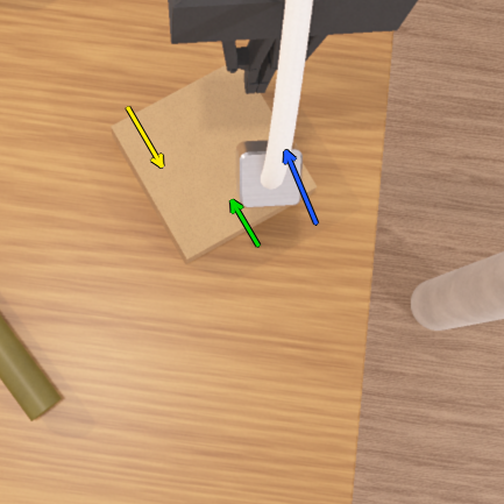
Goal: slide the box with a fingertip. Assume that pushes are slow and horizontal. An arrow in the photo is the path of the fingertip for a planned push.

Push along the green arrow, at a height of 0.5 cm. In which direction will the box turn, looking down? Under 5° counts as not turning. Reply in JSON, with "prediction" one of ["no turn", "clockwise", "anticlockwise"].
{"prediction": "no turn"}
